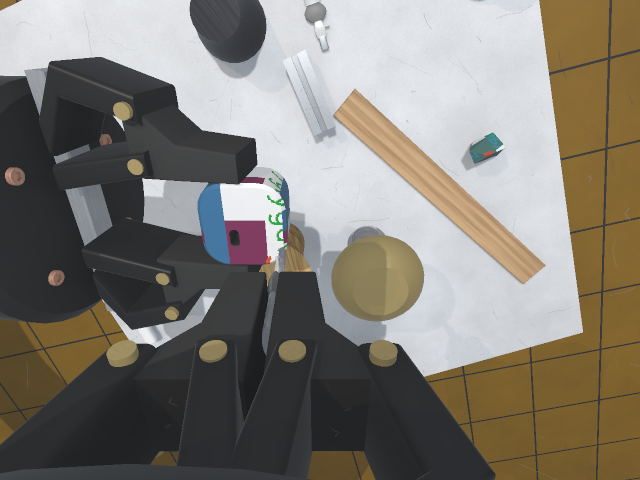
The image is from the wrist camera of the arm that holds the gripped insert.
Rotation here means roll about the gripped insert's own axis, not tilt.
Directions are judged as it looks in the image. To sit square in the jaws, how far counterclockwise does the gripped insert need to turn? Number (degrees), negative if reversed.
0
